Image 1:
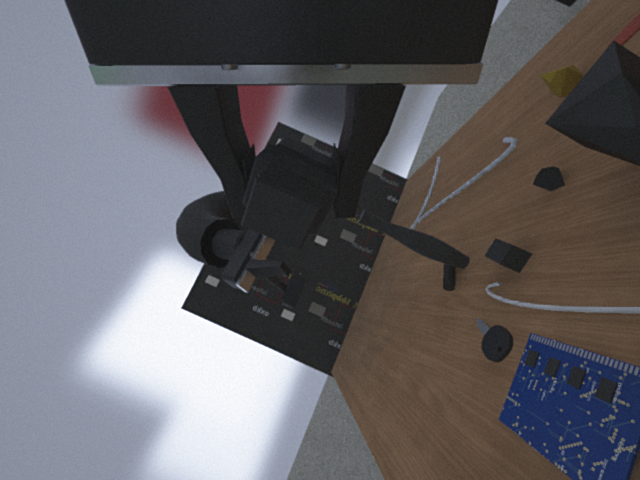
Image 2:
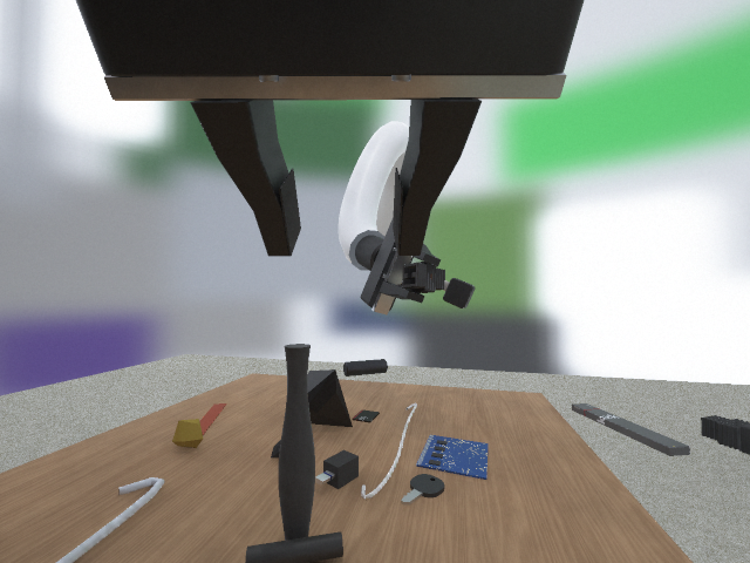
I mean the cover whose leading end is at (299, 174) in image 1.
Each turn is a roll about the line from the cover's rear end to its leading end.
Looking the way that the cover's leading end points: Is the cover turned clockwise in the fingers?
Yes
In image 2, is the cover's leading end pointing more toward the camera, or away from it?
Toward
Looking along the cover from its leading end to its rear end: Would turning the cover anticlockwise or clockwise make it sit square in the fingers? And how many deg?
Clockwise, 23 degrees
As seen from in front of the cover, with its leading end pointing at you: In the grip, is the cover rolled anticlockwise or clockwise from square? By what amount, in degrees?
Anticlockwise, 23 degrees
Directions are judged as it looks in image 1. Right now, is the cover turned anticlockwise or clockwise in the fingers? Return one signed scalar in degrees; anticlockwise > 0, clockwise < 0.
-23
